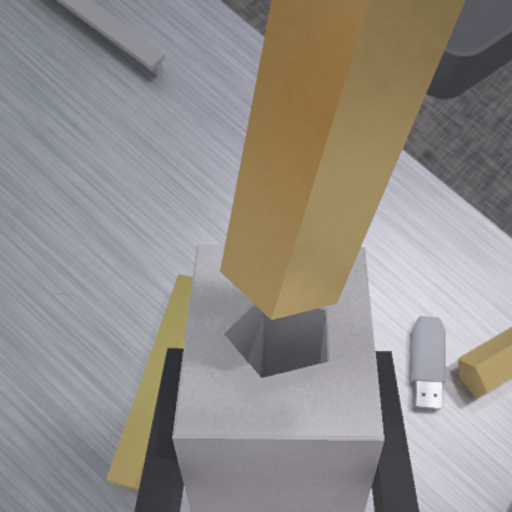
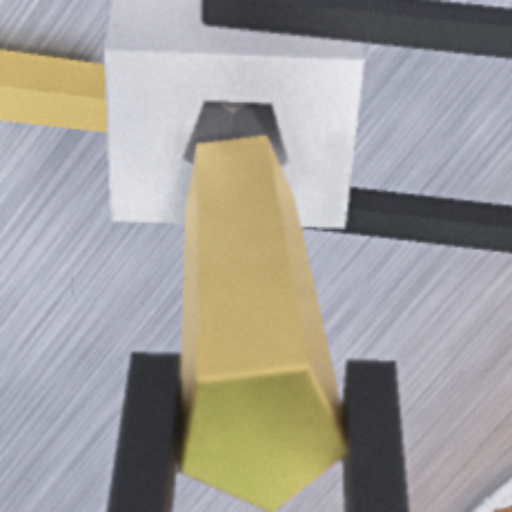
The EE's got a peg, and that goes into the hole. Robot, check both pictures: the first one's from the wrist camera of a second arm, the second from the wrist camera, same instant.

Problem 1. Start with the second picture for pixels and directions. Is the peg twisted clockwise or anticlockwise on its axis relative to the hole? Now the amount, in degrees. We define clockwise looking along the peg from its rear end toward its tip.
anticlockwise, 9 degrees
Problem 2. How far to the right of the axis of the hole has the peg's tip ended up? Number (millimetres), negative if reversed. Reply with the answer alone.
0
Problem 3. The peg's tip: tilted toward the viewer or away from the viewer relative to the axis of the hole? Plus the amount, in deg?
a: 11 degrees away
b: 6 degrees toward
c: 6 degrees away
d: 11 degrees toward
a
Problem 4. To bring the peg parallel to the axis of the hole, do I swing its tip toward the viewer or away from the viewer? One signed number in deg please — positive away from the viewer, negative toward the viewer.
-11
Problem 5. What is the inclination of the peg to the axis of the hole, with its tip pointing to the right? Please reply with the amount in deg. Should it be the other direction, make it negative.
-1
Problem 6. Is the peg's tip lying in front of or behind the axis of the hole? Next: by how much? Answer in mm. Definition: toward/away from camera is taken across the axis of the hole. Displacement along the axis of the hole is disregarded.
0 mm
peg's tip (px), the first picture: [281, 275]
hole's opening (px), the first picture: [280, 333]
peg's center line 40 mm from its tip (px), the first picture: [347, 57]
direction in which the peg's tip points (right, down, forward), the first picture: [-0.22, 0.57, 0.79]
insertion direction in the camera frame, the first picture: [-0.02, 0.59, 0.81]
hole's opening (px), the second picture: [236, 145]
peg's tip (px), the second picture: [237, 185]
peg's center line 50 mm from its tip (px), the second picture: [247, 291]
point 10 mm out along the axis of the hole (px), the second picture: [237, 170]
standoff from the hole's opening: 16 mm
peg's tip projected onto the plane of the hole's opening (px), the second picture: [236, 145]
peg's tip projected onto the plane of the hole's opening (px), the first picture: [280, 333]
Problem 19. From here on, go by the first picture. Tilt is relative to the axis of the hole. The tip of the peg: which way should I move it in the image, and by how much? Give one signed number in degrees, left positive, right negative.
-12°
